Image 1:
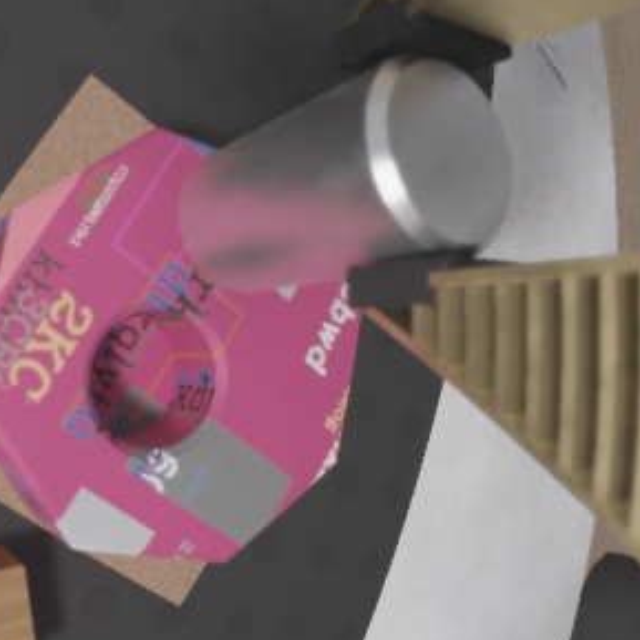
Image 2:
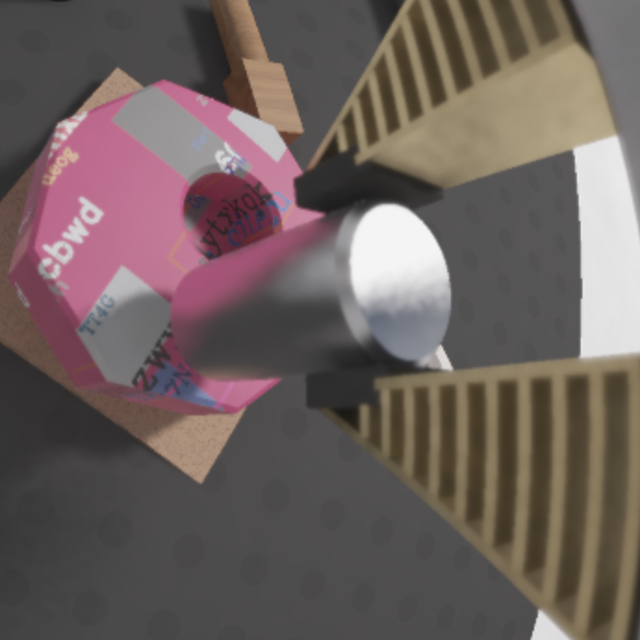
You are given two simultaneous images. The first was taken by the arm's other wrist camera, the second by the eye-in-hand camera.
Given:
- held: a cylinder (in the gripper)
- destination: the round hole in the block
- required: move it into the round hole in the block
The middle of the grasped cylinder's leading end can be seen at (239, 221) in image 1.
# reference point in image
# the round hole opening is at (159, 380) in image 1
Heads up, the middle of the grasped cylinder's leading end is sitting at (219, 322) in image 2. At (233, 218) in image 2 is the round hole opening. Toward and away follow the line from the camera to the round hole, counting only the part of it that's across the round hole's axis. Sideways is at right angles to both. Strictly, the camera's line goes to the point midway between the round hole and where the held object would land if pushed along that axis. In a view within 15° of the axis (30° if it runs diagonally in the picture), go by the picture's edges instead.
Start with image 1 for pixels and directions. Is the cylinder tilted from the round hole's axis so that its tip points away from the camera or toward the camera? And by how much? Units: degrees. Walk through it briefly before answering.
Tip at (239, 221)
50 mm back along its center line: (396, 169)
If it were straight, that would be at (406, 180)
The difference has a component of 8.6 px toward the camera
At about 4.24 px/mm, that's 8.6 / 4.24 = 2.0 mm
Its rear end leans asin(2.0 / 50) = 2° that way, so its tip points away from the camera
So: 2° away
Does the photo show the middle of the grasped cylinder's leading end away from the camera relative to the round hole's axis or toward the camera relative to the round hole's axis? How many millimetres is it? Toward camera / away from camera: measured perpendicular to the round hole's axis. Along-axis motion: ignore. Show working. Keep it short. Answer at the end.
Image 1: tip at (239, 221), round hole at (159, 380)
Image 2: tip at (219, 322), round hole at (233, 218)
Let g be the gap along the axis, d the offset away from image 1's camera, and s the offset downward in image 1
s ≈ -33.2 mm
In image 1 it looks 12.9 mm out along the axis: 0.45 g + 0.87 d + 0.2 s = 12.9
In image 2 it looks -17.1 mm out along the axis: 0.59 g - 0.7 d + 0.39 s = -17.1
Solving: g = 12.2 mm, d = 16.2 mm
So: 16.2 mm away
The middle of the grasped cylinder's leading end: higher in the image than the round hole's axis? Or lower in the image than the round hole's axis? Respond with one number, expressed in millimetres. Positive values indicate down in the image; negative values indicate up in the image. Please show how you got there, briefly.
Tip at (239, 221), round hole at (159, 380)
Gap along the axis ≈ 12.3 mm
Pushed straight in, it lands at (210, 228)
Its miss has a component of 147.9 px up in the image
Scale that way ≈ 4.46 px/mm
Offset = 147.9 / 4.46 = 33.2 mm
So: -33.2
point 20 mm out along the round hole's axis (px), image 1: (205, 386)
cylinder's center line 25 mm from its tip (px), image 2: (278, 309)
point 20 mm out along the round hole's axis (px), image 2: (270, 196)
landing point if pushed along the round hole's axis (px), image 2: (198, 329)
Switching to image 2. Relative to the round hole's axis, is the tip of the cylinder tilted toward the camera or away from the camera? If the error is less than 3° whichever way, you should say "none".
none
